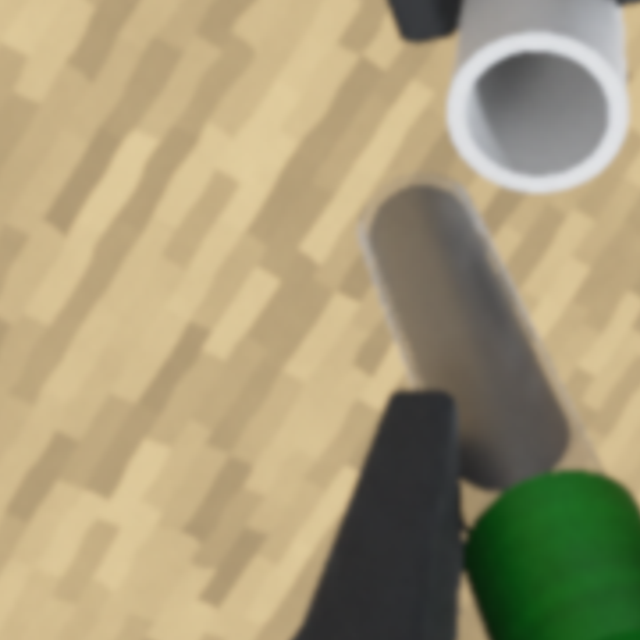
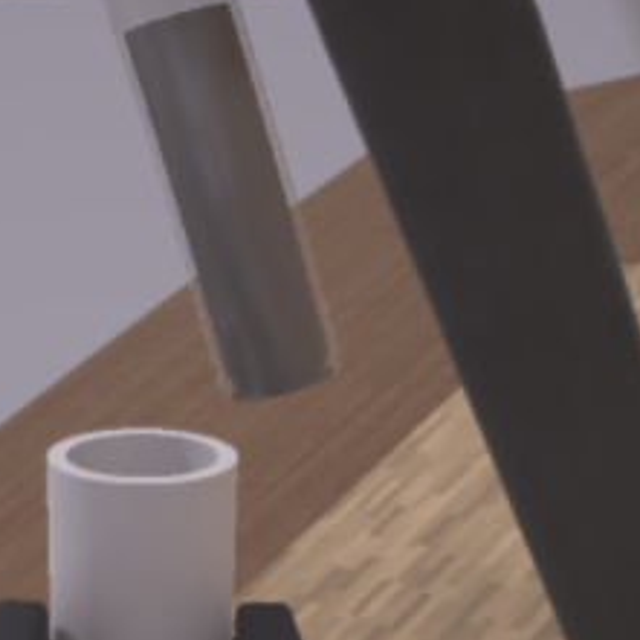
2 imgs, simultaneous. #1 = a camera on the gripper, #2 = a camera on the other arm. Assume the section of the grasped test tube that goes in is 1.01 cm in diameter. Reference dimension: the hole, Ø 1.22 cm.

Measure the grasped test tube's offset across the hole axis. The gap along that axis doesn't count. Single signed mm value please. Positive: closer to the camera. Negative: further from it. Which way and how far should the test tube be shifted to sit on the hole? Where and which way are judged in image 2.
6.0
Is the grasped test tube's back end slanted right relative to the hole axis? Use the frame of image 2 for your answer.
no
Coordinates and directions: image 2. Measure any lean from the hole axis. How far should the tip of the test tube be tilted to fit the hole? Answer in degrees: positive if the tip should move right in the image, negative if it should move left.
-17°
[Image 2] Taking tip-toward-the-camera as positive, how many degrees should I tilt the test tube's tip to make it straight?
-2 degrees
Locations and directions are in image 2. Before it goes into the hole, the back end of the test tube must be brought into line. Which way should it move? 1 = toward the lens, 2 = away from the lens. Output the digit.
1
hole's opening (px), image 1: (537, 114)
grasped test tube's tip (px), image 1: (414, 220)
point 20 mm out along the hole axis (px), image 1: (530, 243)
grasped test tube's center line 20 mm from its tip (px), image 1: (472, 355)
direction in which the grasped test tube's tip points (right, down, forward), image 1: [-0.26, -0.60, 0.76]
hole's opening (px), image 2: (142, 454)
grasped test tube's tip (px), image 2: (283, 383)
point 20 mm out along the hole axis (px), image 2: (143, 200)
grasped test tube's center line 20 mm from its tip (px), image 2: (215, 146)
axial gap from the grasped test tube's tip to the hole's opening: 4.6 mm
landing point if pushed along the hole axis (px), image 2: (281, 437)
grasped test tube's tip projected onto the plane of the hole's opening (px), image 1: (419, 191)
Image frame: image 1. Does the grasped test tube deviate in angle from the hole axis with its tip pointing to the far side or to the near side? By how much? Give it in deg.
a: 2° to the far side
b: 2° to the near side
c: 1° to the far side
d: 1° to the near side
a
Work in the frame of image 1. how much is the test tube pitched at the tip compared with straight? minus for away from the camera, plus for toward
-2°
